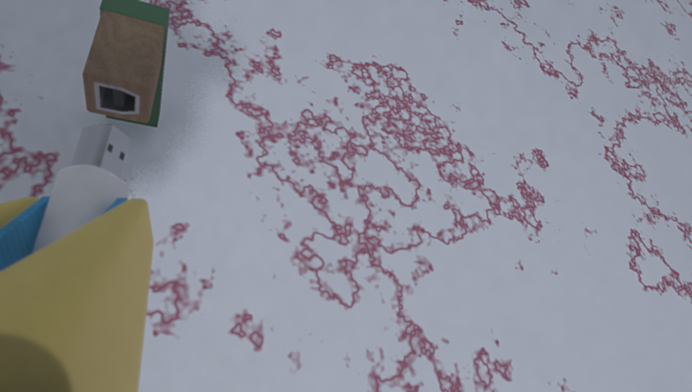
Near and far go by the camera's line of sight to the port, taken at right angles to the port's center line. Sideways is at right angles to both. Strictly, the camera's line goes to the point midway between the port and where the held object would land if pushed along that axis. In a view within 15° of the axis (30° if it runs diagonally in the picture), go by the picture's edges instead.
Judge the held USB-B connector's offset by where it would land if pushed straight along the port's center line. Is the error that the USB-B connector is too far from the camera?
Yes
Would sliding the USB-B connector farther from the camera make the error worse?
Yes
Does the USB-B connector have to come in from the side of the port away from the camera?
Yes
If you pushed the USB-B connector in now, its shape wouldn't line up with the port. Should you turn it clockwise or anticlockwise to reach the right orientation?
Turn it clockwise.
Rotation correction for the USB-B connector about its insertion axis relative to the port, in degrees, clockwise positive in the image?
+42
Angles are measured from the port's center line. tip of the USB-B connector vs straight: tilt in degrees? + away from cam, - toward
-3°
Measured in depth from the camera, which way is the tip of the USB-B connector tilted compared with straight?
Toward the camera
